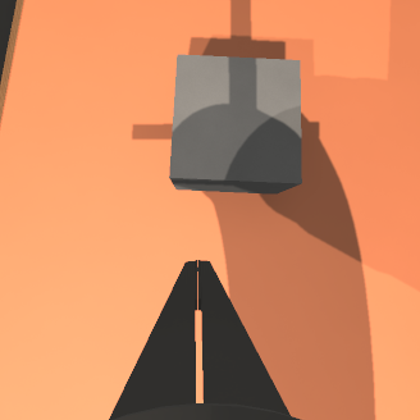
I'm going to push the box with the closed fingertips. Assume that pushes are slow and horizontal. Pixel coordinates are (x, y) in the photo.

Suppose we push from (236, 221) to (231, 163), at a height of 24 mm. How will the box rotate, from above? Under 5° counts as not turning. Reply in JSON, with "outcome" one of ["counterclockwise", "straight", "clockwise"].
{"outcome": "straight"}
